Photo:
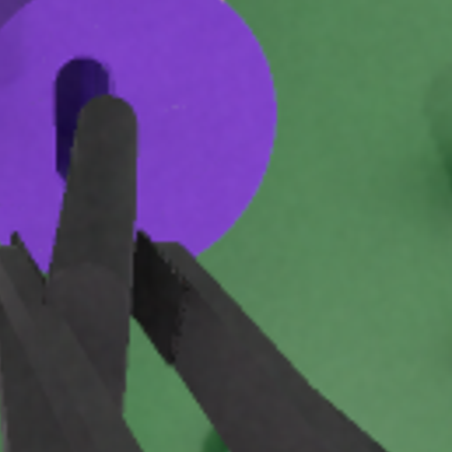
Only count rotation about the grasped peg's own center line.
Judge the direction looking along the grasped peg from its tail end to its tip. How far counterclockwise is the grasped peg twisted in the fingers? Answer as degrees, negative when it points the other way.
7.2

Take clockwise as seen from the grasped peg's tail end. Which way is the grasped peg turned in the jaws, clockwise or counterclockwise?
counterclockwise
